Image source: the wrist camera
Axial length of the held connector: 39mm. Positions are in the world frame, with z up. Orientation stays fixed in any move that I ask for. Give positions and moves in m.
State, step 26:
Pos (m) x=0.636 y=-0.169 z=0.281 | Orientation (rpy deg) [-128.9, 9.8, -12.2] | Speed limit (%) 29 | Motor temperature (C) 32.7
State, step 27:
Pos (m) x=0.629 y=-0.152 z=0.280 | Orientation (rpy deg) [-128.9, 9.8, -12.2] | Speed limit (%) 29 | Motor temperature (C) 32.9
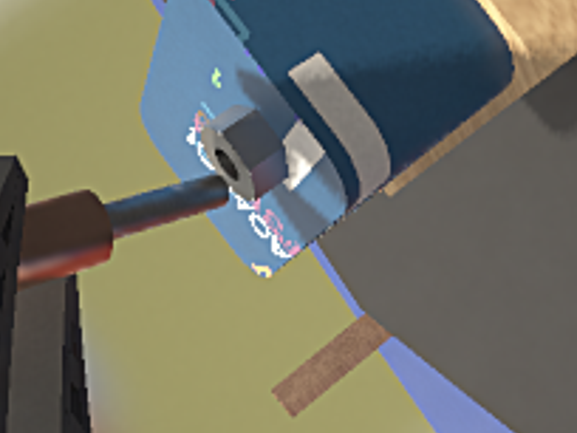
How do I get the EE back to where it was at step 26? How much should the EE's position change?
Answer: x=0.007 y=-0.017 z=0.001
